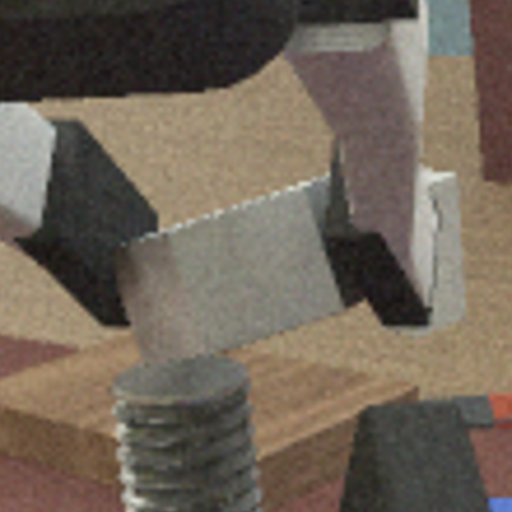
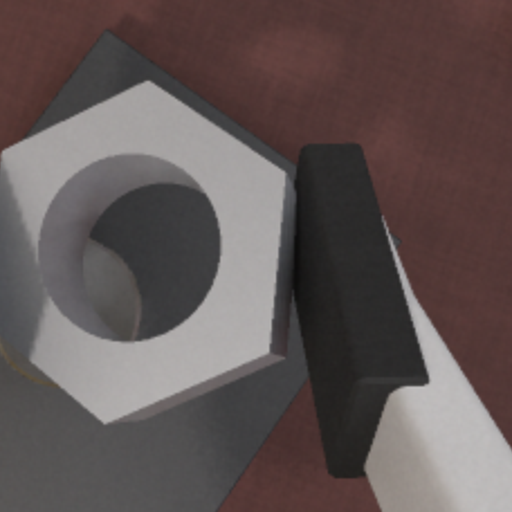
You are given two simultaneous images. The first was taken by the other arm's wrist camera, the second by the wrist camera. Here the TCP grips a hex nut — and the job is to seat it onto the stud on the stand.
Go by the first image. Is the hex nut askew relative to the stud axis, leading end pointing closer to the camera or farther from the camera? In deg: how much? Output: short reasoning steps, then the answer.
If it were straight, the hex nut would be seen about 73° from end-on
It's seen about 85° from end-on
Its rear end leans 85 - 73 = 12° farther from the camera, so its leading end points closer to the camera
So: closer, 12 degrees
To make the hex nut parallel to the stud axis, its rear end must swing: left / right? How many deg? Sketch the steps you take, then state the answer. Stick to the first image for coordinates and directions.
Leading end at (271, 325)
20 mm back along its center line: (233, 210)
If it were straight, that would be at (260, 207)
The difference has a component of 26.6 px left
At about 6.1 px/mm, that's 26.6 / 6.1 = 4.4 mm
Its rear end leans asin(4.4 / 20) = 13° that way, so its leading end points right
So: right, 13 degrees
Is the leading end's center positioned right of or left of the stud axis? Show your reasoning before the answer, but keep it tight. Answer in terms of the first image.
Leading end at (271, 325), stud at (179, 374)
Gap along the axis ≈ 6.5 mm
Pushed straight on, it lands at (275, 363)
Its miss has a component of 96.0 px right
Scale that way ≈ 6.01 px/mm
Offset = 96.0 / 6.01 = 16.0 mm
So: right
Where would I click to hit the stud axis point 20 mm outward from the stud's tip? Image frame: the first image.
(167, 258)
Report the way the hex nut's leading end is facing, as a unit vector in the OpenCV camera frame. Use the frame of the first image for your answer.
[0.32, 0.95, 0.04]
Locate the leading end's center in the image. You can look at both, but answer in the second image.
(161, 264)
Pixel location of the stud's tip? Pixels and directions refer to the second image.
(65, 310)
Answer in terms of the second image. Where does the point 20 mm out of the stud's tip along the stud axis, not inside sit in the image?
(60, 317)
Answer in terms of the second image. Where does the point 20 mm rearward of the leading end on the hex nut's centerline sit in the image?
(128, 246)
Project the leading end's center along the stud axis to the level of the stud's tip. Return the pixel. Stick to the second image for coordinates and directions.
(159, 264)
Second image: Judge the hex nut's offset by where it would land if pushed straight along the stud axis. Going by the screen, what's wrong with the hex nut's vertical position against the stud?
It's high
